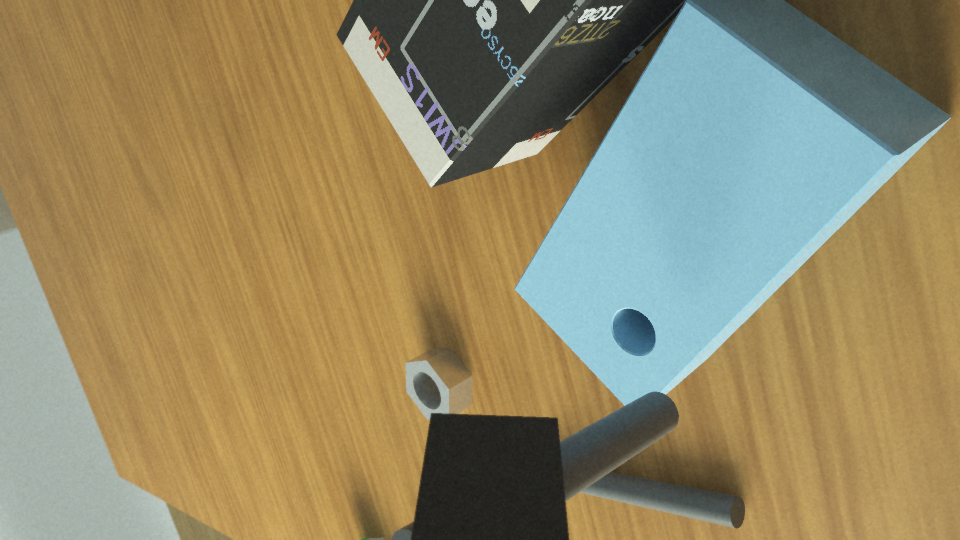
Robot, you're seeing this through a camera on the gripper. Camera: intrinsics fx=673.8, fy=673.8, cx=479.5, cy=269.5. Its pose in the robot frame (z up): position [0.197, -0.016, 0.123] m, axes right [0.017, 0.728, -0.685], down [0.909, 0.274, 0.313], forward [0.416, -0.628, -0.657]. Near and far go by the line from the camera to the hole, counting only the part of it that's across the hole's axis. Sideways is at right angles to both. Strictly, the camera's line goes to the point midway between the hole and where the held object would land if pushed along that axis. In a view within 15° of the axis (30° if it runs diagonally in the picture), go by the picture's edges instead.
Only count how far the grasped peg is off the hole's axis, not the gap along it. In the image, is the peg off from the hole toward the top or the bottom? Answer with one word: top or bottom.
bottom
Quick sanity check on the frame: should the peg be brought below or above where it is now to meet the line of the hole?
Above
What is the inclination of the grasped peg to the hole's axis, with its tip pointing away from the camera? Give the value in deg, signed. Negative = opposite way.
+9.0
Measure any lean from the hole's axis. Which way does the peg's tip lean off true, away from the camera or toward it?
Away
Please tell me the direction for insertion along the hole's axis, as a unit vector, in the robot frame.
[0.00, 0.00, -1.00]
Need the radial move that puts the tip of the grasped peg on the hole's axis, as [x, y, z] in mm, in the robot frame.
[-4.5, -12.5, 0.0]
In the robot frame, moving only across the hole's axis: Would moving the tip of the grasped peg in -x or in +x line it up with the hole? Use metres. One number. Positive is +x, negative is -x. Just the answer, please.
-0.0045
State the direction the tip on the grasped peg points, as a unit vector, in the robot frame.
[0.19, 0.00, -0.98]
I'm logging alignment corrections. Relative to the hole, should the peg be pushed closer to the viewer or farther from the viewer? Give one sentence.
It should be pushed farther from the viewer.
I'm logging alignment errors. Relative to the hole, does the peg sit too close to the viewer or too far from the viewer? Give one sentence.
It sits too close to the viewer.
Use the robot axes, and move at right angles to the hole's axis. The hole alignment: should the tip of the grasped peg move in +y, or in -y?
-y
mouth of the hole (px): [632, 332]
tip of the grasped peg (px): [658, 412]
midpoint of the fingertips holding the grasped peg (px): [492, 480]
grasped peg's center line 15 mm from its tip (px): [607, 443]
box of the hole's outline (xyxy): [612, 309, 654, 354]
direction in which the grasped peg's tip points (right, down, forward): [0.67, -0.14, 0.73]
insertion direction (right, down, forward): [0.69, -0.31, 0.66]
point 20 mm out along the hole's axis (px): [565, 379]
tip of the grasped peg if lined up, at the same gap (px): [593, 359]
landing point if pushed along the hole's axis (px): [695, 380]
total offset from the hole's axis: 0.0133 m
